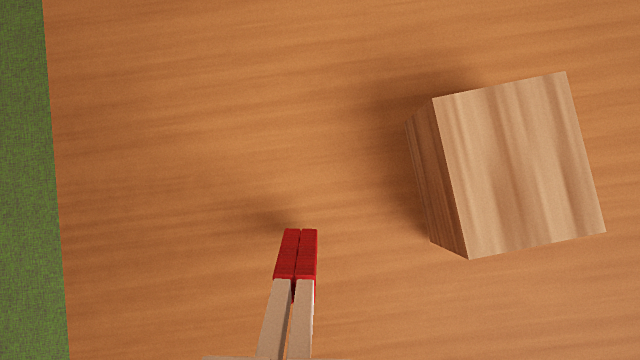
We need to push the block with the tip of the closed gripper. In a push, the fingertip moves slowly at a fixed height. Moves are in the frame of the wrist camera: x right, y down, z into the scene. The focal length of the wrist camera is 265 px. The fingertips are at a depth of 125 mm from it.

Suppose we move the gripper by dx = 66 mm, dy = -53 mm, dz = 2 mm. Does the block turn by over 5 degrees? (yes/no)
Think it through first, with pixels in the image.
The push goes from (301, 240) to (440, 128).
In the image, it goes mostly right.
The center of mass is at (488, 168). Projected to the push's height, it's at (481, 169).
The push's line passes above the center of mass.
Pushing right, above the center of mass, turns it clockwise.
Answer: yes
